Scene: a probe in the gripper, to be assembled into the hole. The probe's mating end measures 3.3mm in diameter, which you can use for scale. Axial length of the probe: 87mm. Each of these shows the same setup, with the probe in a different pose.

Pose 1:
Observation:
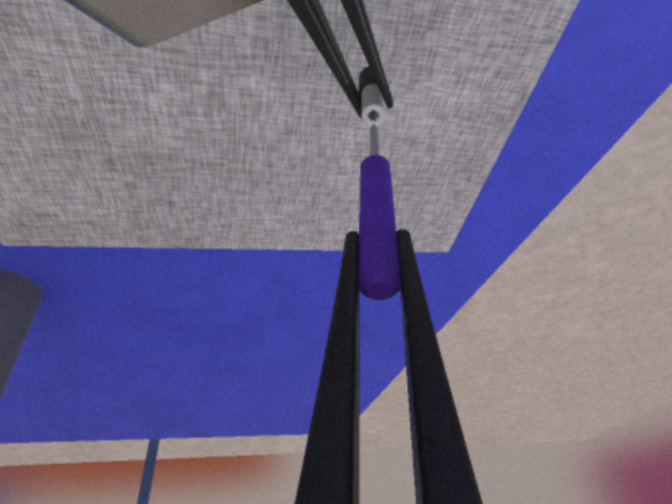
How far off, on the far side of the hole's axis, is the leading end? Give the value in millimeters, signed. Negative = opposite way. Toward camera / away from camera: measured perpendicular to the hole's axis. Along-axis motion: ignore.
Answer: 0.0
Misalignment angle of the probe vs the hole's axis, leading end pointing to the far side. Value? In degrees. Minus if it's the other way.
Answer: 0
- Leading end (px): (373, 124)

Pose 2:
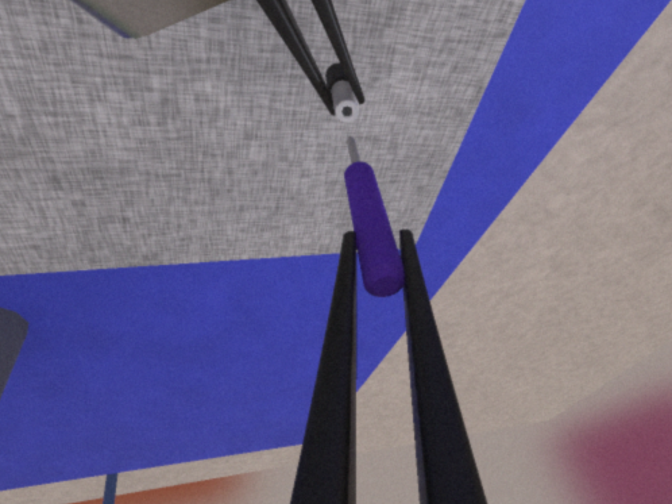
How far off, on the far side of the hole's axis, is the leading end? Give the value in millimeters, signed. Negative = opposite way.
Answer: 6.5
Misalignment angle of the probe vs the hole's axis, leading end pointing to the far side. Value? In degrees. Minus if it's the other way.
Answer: 3
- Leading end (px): (349, 136)

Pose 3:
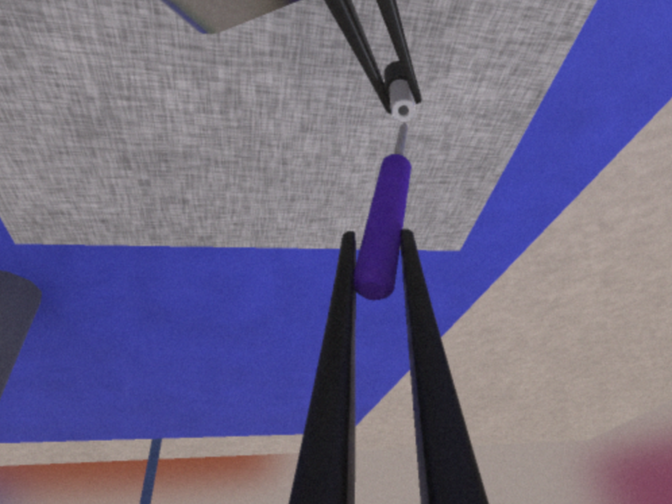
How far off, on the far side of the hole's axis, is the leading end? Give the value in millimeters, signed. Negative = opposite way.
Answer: 1.4
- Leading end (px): (404, 122)

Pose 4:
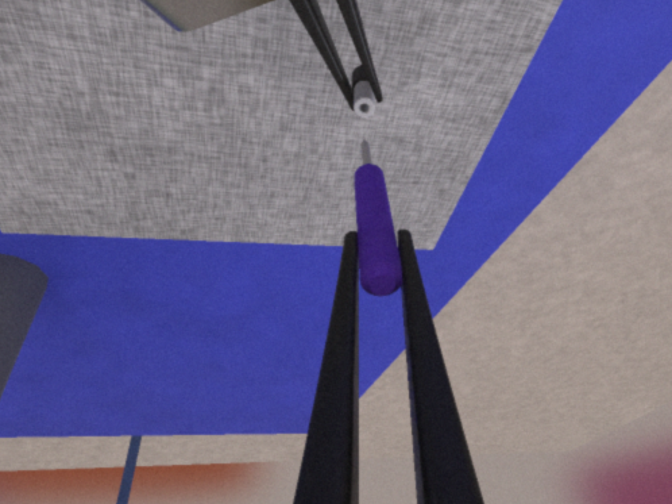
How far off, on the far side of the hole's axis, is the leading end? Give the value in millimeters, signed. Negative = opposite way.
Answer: 1.1
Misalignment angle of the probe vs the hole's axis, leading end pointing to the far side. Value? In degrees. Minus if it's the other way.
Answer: 4
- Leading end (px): (364, 139)

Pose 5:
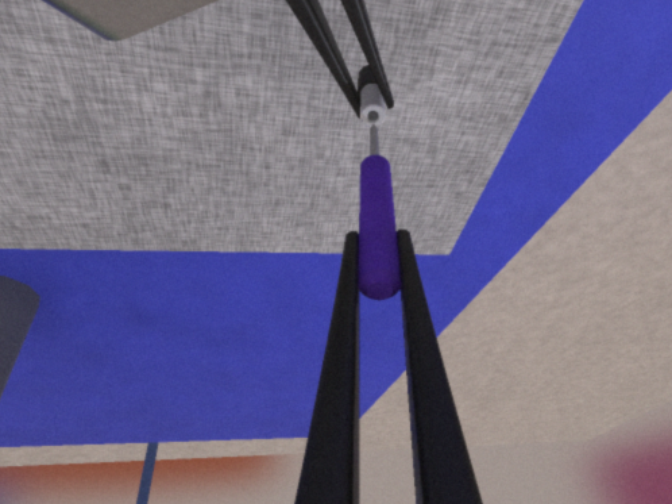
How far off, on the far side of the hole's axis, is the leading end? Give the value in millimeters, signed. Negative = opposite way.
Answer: 3.1
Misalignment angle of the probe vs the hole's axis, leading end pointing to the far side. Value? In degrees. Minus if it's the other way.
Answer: 0
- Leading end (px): (373, 124)
